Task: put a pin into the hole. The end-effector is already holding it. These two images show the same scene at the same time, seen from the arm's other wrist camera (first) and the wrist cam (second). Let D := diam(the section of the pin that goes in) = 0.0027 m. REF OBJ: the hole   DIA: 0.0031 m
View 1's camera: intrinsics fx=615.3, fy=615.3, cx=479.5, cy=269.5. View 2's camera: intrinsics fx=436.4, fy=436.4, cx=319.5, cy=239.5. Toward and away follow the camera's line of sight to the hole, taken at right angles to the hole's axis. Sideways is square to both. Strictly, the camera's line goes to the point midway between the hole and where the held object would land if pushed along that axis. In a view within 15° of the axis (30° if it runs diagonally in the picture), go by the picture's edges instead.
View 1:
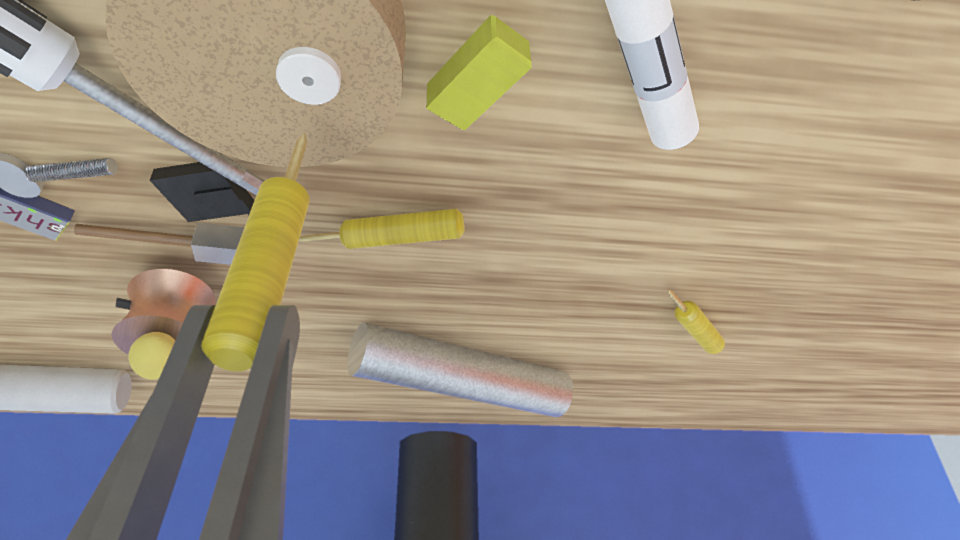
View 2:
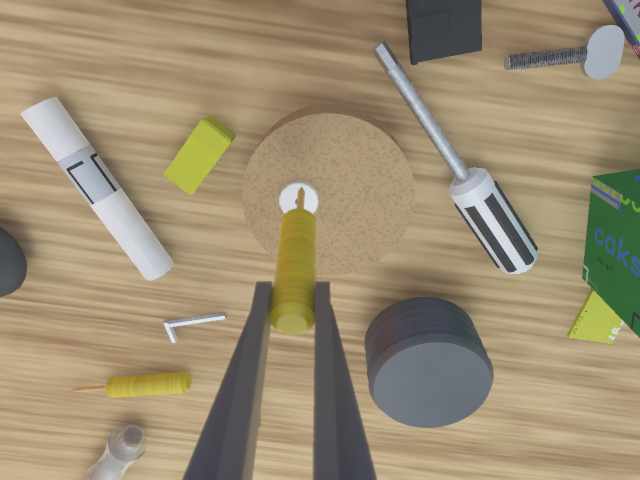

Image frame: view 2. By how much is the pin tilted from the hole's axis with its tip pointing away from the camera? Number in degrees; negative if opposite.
-8
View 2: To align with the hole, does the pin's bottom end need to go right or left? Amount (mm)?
0.1 mm left
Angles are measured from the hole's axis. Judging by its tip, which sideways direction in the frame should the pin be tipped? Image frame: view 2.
Right
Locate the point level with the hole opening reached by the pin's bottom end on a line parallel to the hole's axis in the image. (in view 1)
[309, 110]
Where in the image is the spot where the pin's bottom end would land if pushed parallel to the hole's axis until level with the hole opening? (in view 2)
[303, 179]
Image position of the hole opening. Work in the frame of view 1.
[308, 81]
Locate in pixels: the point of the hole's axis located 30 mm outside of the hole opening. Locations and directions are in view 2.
[292, 234]
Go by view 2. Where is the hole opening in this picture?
[298, 201]
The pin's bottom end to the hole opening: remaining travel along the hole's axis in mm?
8.8 mm
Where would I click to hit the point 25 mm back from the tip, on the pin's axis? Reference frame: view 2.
[299, 222]
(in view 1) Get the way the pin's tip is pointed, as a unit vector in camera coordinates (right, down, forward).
[0.00, -0.74, 0.67]
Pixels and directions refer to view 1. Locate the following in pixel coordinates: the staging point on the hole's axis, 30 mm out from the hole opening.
[291, 167]
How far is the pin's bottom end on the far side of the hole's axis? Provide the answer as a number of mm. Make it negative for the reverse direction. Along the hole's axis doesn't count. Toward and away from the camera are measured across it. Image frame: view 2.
-9.9
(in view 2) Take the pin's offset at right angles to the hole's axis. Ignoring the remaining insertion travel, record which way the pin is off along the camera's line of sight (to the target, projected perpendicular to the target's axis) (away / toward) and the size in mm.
Toward, 9.9 mm
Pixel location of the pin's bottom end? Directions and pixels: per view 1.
[304, 133]
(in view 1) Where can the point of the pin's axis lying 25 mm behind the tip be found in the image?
[284, 196]
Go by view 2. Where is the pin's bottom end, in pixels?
[301, 186]
